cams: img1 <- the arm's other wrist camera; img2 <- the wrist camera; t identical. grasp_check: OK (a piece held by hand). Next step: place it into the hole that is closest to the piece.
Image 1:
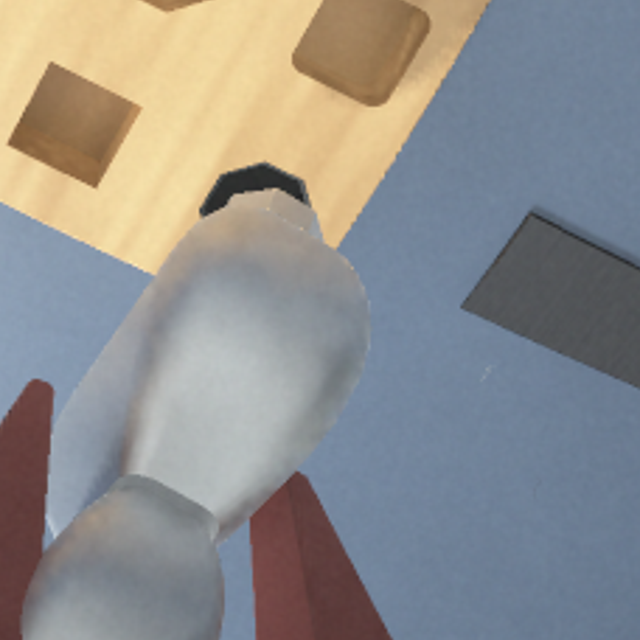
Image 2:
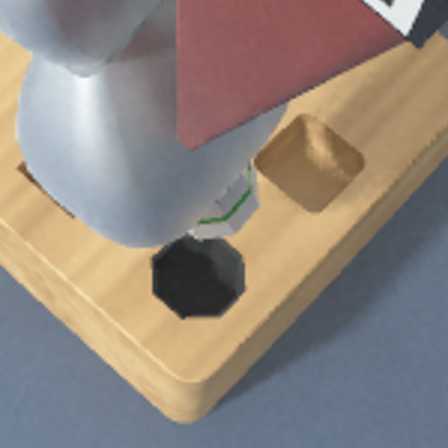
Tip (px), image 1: (270, 234)
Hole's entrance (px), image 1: (257, 214)
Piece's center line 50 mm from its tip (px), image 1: (140, 533)
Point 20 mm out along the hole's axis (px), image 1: (267, 287)
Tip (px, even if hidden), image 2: (215, 198)
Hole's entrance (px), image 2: (198, 274)
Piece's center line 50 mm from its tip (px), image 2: (110, 17)
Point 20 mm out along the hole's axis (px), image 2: (205, 221)
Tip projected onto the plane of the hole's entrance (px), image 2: (209, 244)
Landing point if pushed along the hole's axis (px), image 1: (260, 177)
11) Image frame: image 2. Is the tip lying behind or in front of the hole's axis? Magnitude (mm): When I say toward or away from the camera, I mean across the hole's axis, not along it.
Behind, 5.5 mm
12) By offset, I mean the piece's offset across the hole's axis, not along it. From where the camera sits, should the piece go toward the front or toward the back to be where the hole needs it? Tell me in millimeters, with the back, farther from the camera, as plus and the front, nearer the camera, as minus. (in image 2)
-5.5 mm
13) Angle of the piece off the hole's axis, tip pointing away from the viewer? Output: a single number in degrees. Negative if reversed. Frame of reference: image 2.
+3
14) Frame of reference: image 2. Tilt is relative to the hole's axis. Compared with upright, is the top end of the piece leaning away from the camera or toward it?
toward
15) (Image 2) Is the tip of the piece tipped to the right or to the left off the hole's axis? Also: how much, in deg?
Right, 17°
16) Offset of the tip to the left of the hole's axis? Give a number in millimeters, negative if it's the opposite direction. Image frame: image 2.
-1.0
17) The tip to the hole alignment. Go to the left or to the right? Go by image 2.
Left
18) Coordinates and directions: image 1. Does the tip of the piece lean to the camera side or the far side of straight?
It leans to the camera side, by 3°.
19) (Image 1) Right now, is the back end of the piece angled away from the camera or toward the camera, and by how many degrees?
Away from the camera, 3 degrees
